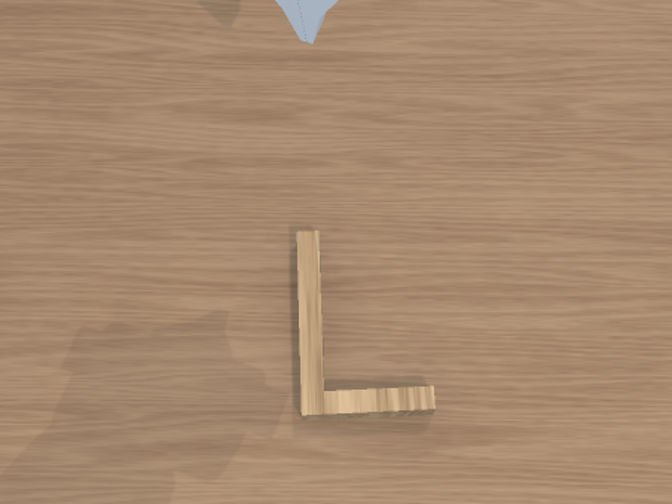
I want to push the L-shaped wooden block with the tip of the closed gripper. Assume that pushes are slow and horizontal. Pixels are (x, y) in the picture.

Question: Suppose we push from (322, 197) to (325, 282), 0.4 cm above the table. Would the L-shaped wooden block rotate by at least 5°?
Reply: No
